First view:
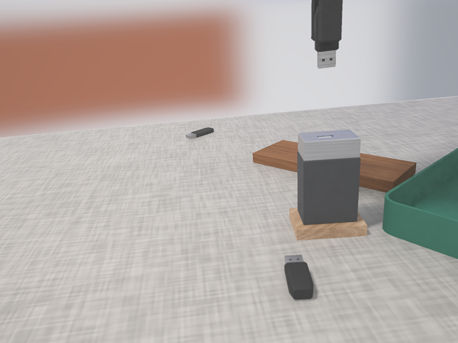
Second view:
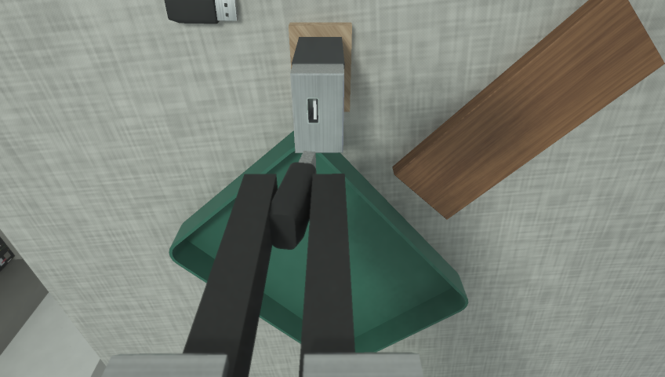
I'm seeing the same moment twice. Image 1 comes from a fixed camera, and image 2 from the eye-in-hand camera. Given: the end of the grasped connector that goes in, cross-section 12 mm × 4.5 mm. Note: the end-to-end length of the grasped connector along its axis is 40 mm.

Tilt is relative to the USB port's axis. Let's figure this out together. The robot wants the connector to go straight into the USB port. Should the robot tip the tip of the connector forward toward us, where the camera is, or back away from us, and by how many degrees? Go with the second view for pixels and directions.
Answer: Forward toward us, 1.8 degrees.
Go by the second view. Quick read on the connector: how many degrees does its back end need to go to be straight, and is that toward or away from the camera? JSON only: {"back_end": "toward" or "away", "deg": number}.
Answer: {"back_end": "away", "deg": 1.8}
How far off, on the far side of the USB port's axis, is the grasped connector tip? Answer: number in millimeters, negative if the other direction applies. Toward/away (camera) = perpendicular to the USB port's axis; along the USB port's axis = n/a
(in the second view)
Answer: -0.1
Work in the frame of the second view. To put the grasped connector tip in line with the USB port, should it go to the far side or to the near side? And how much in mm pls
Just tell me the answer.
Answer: Far side, 0.1 mm
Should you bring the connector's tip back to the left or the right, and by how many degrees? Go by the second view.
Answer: The left, 8.7°
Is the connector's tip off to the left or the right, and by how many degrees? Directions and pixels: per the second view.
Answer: The right, 8.7°
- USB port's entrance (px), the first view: (325, 136)
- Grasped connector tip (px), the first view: (326, 66)
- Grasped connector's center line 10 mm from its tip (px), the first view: (326, 52)
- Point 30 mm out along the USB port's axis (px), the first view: (326, 96)
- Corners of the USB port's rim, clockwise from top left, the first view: (316, 136), (332, 134), (334, 136), (317, 137)
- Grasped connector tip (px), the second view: (310, 165)
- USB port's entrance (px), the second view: (313, 111)
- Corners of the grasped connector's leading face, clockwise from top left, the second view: (303, 150), (315, 151), (316, 179), (304, 179)
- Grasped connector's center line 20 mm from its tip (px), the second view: (298, 194)
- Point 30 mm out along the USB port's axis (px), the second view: (310, 139)
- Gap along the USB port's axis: 50.6 mm
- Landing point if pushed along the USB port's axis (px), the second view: (314, 110)
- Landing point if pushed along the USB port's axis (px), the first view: (325, 136)
